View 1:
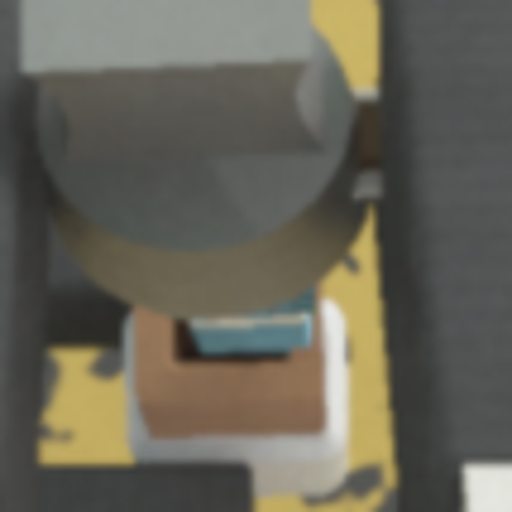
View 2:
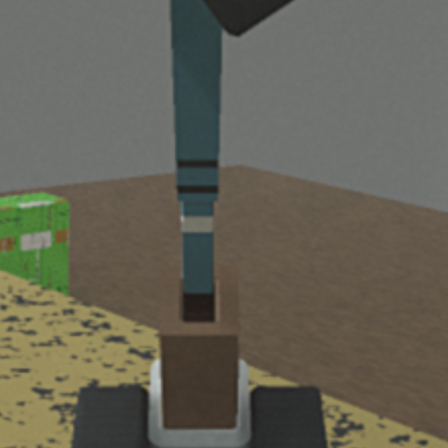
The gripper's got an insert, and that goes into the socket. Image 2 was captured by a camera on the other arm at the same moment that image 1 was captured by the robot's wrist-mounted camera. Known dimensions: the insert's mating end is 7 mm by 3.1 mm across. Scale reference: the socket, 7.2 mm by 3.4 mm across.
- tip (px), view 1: [254, 326]
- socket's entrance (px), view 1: [228, 336]
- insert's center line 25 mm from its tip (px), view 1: [226, 229]
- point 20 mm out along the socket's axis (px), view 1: [216, 263]
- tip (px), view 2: [198, 273]
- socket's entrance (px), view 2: [199, 298]
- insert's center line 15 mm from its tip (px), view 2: [197, 148]
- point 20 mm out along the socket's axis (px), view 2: [199, 126]
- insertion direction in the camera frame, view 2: [0.00, 0.74, 0.68]
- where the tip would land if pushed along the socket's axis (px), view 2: [198, 289]
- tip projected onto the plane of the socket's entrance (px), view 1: [255, 333]

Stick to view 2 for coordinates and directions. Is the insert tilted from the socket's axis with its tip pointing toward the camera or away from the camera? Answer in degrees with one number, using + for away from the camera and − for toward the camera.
2

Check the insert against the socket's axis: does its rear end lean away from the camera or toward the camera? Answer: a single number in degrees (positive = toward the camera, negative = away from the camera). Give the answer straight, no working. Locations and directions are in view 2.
2

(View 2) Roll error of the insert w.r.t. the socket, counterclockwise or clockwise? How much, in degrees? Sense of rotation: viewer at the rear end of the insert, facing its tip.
0°

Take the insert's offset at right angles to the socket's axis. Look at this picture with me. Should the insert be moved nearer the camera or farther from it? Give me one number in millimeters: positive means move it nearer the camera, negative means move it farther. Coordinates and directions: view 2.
+1.7 mm
